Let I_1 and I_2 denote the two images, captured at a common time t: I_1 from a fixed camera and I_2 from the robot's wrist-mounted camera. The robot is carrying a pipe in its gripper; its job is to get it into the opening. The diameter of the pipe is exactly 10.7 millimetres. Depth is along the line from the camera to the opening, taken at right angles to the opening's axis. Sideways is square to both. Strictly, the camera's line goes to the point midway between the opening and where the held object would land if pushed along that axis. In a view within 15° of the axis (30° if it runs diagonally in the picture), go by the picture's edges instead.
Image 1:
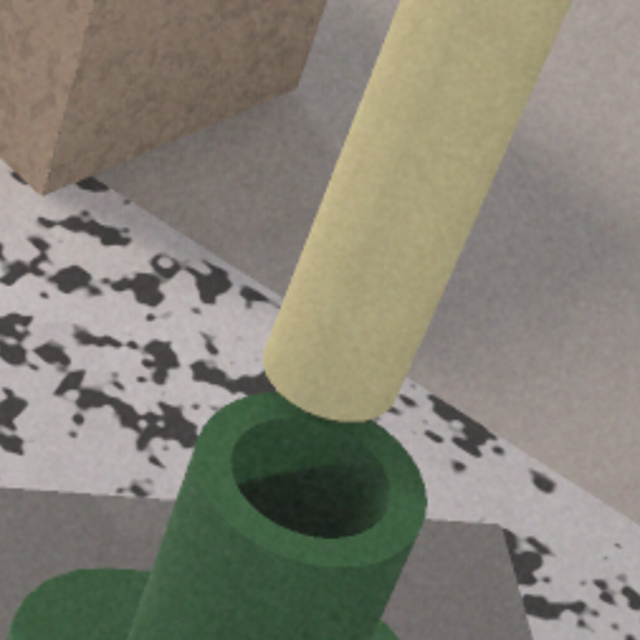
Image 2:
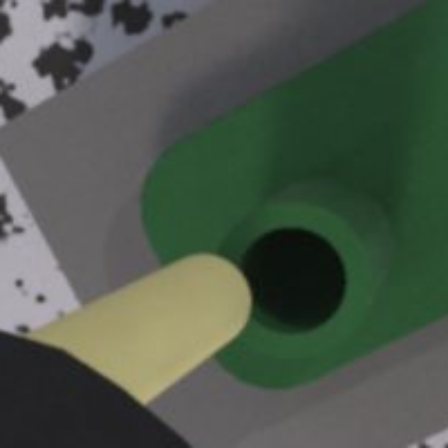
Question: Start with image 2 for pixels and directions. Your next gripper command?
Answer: Tilt the pipe's rear end 3° to the right, pivoting on its tip. Shift the pipe 9.5 mm to the right and 2.5 mm toward the top of the picture. Then slide it straight in.
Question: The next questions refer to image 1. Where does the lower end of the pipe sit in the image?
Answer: (330, 372)
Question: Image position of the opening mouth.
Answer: (310, 476)
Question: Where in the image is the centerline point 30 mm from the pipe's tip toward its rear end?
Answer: (450, 82)
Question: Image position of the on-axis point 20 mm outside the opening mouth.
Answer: (381, 297)
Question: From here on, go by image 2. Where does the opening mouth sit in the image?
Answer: (291, 280)
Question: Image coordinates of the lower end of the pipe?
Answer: (203, 300)
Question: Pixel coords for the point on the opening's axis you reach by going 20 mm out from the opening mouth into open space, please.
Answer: (268, 305)
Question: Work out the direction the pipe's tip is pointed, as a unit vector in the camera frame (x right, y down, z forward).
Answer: [0.37, -0.13, 0.92]
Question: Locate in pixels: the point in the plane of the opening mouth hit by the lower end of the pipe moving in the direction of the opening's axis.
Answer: (206, 298)
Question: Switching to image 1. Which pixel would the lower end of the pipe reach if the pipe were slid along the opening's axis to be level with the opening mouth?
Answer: (323, 390)
